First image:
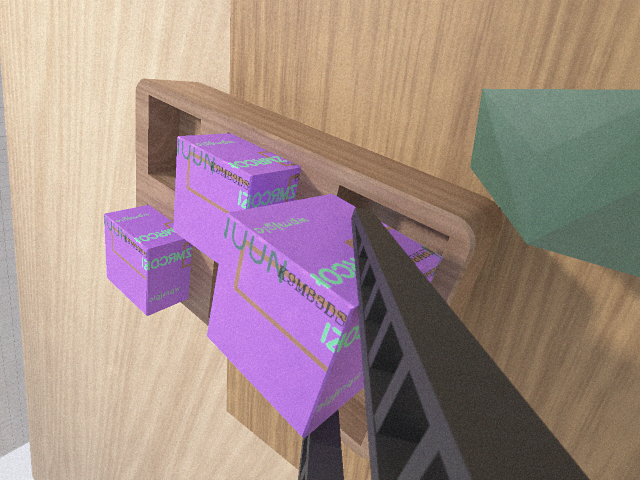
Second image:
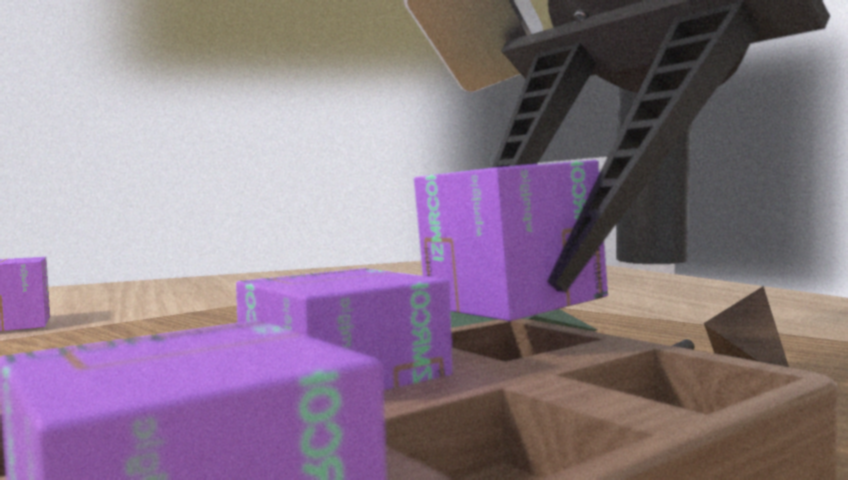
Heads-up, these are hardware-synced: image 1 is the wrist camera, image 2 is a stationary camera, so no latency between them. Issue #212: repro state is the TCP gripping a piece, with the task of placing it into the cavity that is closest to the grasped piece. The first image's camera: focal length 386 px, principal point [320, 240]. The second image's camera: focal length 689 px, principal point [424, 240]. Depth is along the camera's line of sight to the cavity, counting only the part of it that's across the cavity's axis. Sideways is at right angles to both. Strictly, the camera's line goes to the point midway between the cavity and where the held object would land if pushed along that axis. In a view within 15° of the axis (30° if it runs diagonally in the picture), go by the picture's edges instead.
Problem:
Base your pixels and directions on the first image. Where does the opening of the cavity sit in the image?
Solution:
[372, 262]

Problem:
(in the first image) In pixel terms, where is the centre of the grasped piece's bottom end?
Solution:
[362, 277]

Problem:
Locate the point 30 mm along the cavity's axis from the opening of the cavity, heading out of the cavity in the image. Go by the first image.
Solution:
[316, 295]

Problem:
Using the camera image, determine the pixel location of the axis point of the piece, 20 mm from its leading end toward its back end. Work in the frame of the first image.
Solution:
[320, 297]

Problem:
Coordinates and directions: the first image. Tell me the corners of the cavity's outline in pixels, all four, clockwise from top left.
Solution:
[339, 184], [449, 236], [405, 340], [314, 281]

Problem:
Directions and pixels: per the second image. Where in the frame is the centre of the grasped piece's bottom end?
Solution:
[514, 302]

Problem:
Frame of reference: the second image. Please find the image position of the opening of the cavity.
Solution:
[508, 338]

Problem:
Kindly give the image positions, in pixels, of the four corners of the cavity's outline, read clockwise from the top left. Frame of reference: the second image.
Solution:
[415, 338], [510, 321], [604, 339], [505, 362]

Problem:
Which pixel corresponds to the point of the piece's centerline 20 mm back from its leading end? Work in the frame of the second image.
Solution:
[509, 236]

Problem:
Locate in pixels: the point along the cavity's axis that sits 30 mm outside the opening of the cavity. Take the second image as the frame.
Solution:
[506, 238]

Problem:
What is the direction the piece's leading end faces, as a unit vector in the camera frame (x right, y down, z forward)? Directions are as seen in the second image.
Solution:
[0.09, 0.99, 0.08]

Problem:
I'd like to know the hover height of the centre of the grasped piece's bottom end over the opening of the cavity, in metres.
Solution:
0.011

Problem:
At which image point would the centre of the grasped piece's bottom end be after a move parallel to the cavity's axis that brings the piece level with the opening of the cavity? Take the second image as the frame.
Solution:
[515, 337]

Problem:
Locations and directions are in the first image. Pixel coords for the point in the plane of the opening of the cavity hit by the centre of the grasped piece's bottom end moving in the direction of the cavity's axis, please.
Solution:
[379, 266]

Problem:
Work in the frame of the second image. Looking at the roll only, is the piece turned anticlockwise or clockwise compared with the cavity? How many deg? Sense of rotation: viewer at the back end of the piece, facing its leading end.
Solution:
2° clockwise

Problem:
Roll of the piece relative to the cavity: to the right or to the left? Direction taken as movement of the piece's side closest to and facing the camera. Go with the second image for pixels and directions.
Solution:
Left

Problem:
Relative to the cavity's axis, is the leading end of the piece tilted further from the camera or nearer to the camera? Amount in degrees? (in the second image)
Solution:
1° further

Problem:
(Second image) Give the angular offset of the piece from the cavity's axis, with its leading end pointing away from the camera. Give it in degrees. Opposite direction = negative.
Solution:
1

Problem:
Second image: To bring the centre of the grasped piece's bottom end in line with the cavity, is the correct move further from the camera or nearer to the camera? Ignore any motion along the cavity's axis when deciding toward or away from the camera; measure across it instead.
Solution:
Nearer

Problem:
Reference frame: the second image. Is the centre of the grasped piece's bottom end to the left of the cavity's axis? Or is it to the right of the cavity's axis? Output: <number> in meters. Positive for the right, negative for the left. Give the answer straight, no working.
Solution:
0.002

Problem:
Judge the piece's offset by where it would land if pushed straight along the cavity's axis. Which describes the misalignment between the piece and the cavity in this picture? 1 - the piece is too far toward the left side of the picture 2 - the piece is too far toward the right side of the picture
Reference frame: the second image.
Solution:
2

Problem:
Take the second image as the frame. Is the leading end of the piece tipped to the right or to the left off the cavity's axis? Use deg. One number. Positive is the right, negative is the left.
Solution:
4

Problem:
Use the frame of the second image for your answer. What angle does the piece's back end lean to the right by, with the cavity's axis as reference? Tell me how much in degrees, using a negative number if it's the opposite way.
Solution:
-4

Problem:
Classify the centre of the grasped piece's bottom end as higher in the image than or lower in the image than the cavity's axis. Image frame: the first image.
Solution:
Lower

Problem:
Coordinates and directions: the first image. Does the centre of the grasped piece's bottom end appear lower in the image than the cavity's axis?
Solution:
Yes
